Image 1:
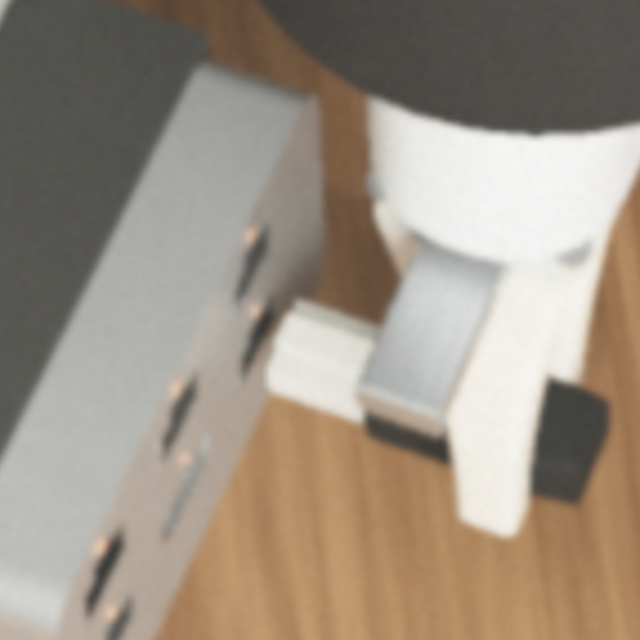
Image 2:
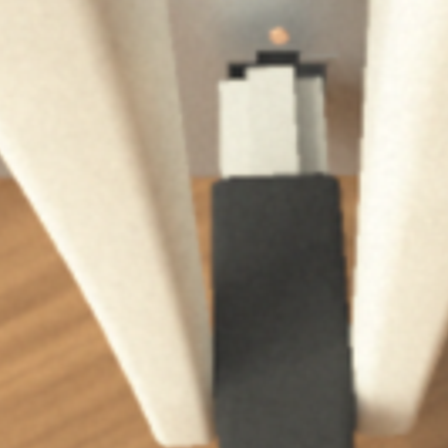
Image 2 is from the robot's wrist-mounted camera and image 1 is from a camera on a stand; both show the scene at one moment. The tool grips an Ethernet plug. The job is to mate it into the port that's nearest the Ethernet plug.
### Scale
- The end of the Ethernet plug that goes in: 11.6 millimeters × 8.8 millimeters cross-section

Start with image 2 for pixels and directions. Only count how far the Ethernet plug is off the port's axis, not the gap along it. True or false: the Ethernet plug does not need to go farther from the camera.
False
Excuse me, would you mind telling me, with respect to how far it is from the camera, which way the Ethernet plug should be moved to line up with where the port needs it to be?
Farther from the camera
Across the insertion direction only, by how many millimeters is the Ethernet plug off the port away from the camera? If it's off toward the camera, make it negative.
-3 mm
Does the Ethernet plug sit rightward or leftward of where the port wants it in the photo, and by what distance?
Leftward, 1 mm
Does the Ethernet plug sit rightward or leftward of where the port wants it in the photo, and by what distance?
Leftward, 1 mm
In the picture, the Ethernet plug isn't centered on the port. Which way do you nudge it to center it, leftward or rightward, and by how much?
Rightward, 1 mm
